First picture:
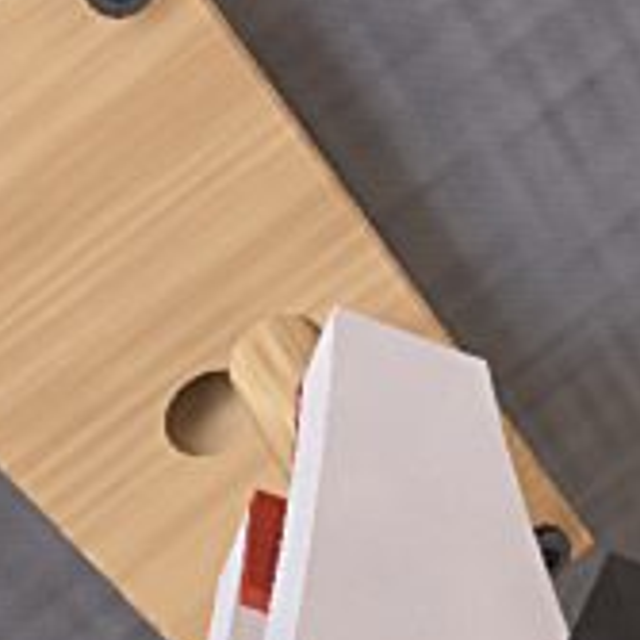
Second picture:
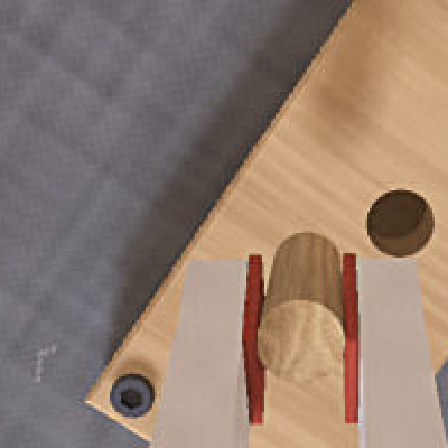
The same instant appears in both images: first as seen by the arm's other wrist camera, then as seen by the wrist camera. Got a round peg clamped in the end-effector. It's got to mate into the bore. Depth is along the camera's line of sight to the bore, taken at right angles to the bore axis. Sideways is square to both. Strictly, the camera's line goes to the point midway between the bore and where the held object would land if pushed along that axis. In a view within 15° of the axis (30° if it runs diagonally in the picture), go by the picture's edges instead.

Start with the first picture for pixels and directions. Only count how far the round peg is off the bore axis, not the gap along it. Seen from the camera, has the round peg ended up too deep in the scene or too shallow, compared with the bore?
Too shallow
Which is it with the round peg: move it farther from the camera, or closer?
Move it farther from the camera, 11.2 mm.
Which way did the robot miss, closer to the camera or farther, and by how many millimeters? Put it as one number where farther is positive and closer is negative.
-11.2 mm
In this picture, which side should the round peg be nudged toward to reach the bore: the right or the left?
It should be nudged toward the left.
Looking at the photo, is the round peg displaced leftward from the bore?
No
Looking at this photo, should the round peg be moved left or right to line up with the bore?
It should be moved left.
